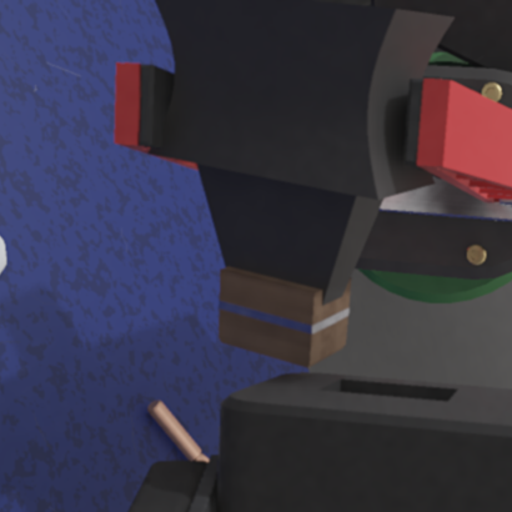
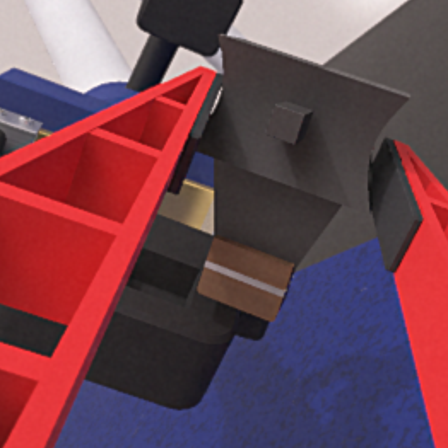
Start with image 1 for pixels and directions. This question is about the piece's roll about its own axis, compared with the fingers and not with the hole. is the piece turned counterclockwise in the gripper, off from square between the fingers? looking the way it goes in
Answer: no
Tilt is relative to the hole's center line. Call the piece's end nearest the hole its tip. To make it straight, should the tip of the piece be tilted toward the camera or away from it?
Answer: The tip should be tilted 15° toward the camera.
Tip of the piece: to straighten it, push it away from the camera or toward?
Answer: Toward
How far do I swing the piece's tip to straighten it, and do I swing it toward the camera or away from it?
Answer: 15°, toward the camera
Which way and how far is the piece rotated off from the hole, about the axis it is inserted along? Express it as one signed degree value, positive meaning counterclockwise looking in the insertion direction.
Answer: -14°
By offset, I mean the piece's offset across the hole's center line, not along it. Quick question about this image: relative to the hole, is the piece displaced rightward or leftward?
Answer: It's displaced leftward.
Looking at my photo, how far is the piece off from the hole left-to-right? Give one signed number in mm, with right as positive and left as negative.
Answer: -15.8 mm
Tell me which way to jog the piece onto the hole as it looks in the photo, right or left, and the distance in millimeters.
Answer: Right, 15.8 millimeters
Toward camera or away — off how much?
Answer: 7.9 mm away from the camera.
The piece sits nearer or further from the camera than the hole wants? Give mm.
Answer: Further, 7.9 mm.
